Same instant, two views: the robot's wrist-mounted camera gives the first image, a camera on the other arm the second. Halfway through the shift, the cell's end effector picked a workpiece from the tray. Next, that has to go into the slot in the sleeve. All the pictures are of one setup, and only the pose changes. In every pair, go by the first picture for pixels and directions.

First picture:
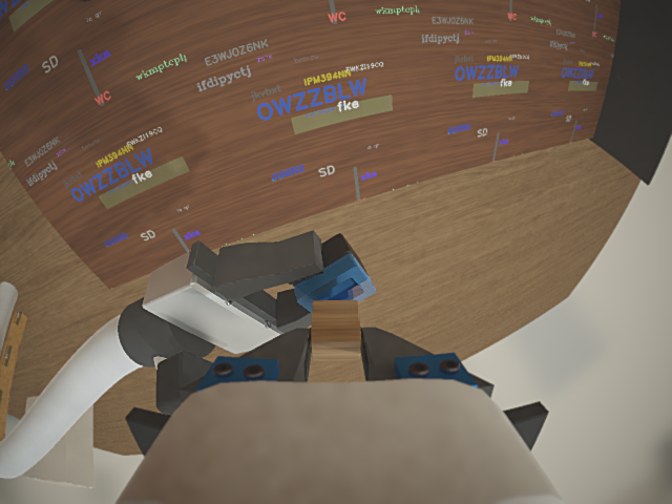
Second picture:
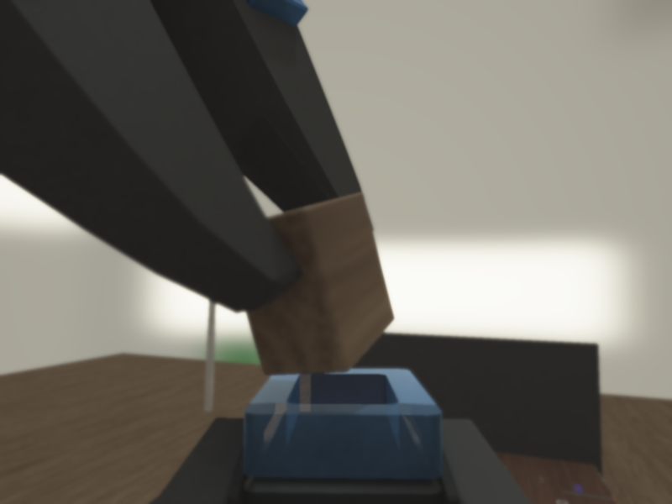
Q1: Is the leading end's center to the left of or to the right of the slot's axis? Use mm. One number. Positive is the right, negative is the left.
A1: -4
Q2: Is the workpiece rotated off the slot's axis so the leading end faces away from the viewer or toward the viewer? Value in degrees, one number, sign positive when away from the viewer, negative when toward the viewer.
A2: 12
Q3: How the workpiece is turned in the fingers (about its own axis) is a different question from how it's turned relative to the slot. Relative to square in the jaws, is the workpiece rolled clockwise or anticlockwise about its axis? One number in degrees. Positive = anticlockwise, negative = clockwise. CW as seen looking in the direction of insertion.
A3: 0
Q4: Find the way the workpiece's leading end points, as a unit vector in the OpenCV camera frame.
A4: [0.00, -0.61, 0.80]

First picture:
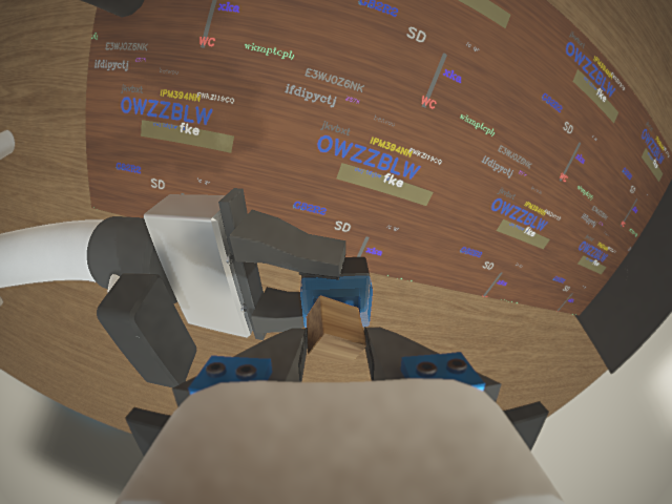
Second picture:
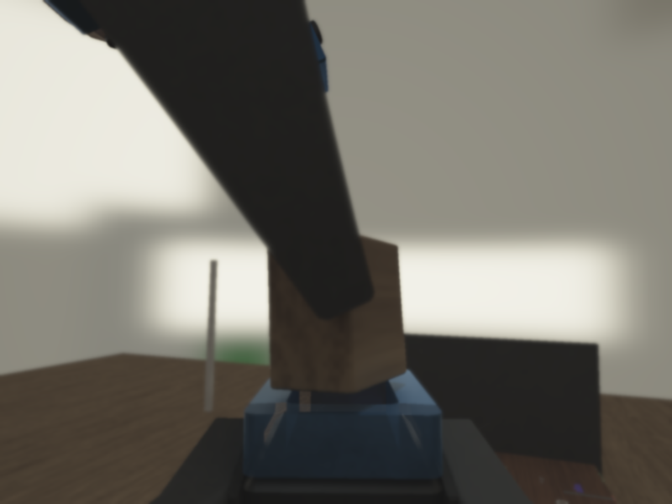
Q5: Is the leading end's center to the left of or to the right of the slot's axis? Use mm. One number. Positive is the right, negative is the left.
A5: -2
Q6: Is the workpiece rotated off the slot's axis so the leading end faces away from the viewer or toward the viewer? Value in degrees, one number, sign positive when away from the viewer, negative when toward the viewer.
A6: 3
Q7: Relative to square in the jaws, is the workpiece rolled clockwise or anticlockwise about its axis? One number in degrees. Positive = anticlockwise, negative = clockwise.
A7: -29
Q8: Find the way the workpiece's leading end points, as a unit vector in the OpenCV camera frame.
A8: [-0.09, -0.54, 0.84]

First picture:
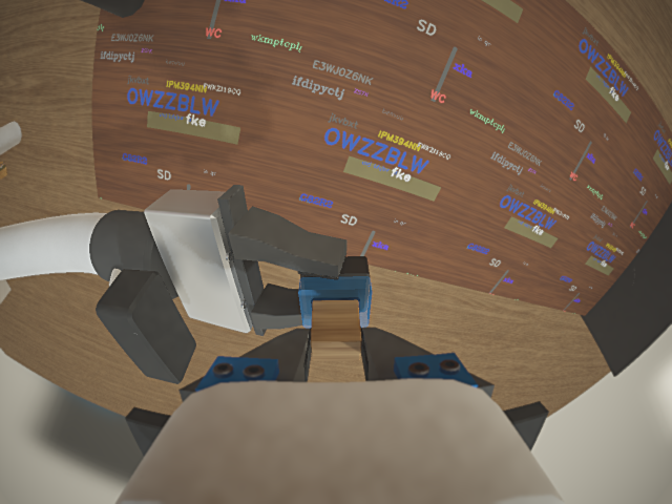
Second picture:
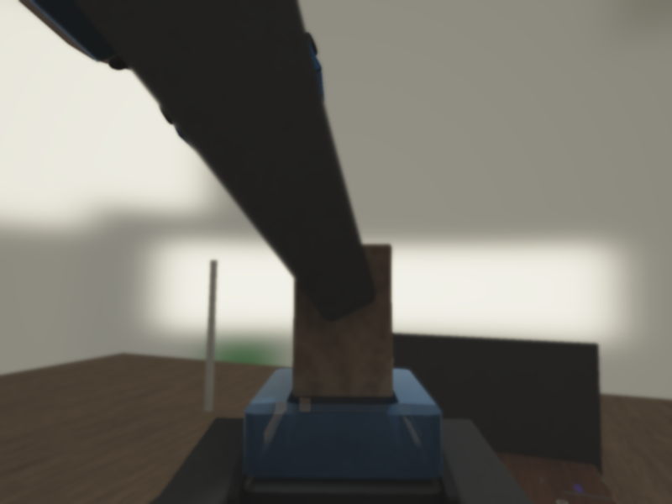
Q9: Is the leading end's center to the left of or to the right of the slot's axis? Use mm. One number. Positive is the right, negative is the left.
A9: 0
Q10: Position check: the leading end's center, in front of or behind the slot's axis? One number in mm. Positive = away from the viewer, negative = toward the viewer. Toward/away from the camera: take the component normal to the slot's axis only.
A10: 0
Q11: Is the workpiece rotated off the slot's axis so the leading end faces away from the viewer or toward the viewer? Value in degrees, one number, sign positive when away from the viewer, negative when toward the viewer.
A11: 0
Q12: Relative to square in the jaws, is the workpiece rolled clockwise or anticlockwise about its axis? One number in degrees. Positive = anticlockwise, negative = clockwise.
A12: 0
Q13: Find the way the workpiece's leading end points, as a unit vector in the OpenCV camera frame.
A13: [0.00, -0.61, 0.80]

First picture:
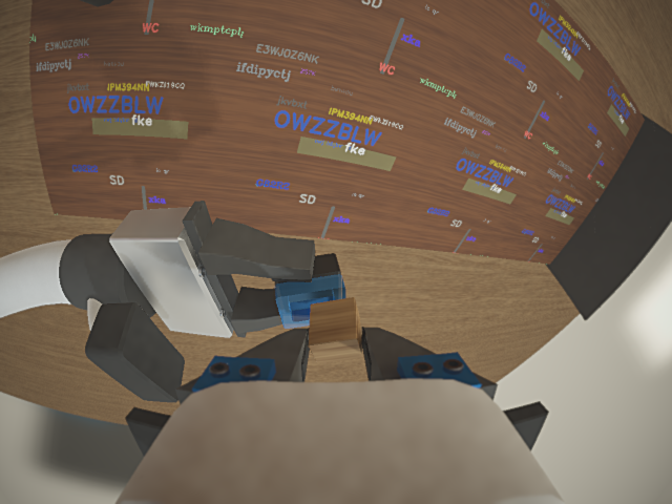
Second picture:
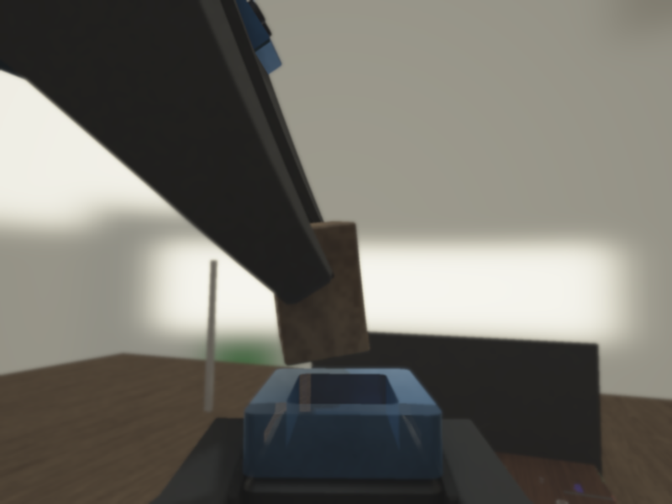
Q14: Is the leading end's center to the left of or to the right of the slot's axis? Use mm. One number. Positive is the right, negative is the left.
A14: 10
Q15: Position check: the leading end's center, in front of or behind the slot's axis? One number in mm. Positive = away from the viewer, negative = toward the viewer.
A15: -4
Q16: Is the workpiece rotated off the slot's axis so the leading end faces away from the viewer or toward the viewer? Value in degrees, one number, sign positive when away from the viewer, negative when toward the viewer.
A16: 7
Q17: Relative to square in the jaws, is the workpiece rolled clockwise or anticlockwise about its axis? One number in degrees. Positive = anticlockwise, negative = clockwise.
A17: 12
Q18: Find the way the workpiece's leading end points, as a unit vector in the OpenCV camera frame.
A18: [0.00, -0.61, 0.80]

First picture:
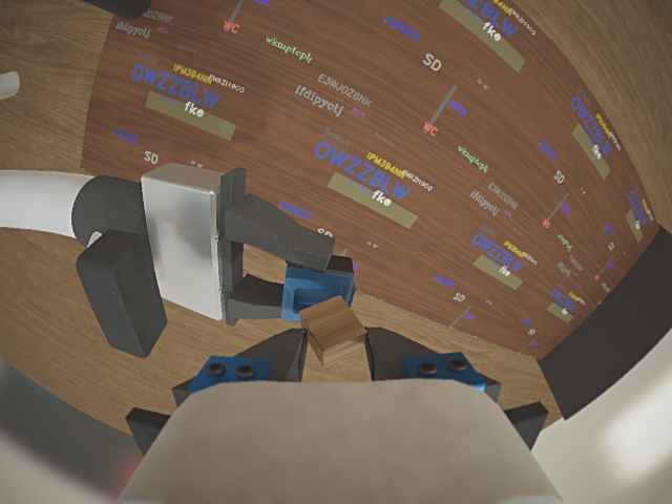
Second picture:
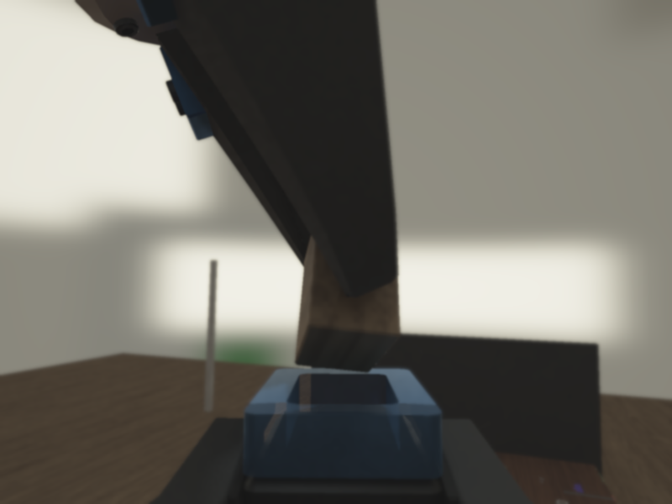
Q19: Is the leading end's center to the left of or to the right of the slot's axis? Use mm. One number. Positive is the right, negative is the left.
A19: 2
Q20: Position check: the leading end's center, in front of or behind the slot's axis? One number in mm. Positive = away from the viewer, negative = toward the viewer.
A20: 0
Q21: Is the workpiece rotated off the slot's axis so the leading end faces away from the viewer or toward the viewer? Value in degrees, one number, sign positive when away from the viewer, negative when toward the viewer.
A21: -6
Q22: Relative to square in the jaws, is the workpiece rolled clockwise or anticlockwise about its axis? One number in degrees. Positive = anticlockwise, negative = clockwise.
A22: -2
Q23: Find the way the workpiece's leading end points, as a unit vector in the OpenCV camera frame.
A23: [-0.47, -0.58, 0.67]

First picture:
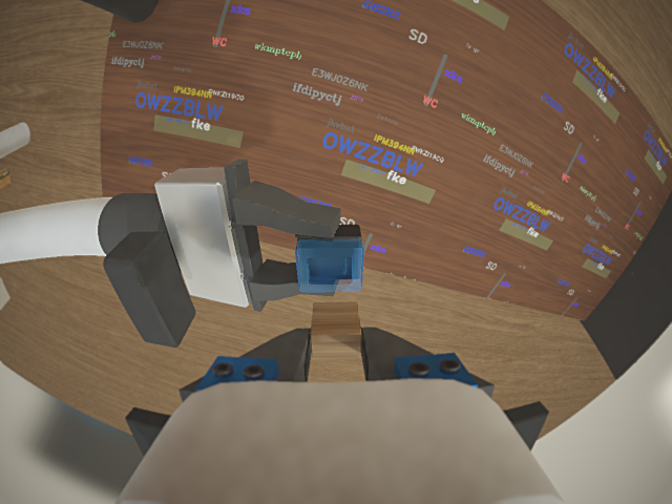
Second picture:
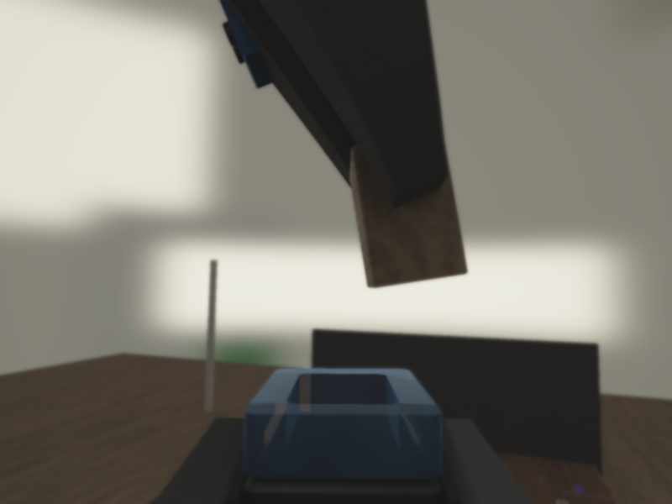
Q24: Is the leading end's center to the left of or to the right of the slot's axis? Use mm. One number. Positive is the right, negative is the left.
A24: 2
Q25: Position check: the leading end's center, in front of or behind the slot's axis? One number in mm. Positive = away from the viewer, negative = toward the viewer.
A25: 12
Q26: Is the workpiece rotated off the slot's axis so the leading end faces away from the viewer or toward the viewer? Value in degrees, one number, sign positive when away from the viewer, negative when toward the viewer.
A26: 9
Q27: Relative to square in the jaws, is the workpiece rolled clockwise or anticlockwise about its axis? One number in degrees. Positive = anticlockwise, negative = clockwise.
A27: 0
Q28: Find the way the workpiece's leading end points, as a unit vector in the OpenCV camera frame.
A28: [0.00, -0.42, 0.91]
